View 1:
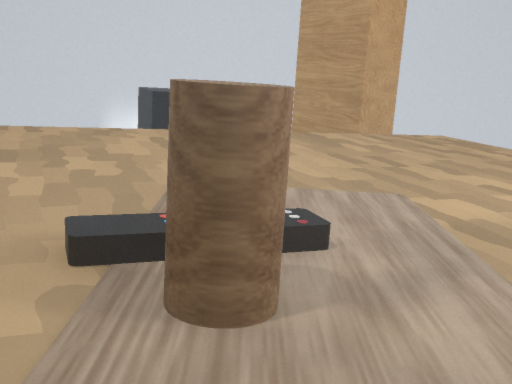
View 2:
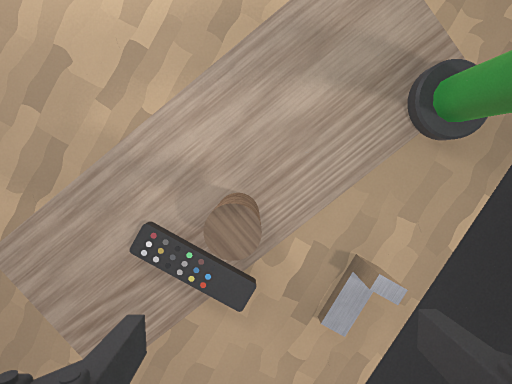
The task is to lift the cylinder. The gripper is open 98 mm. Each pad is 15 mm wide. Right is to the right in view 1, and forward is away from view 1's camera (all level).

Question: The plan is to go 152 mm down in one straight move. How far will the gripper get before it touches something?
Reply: All the way
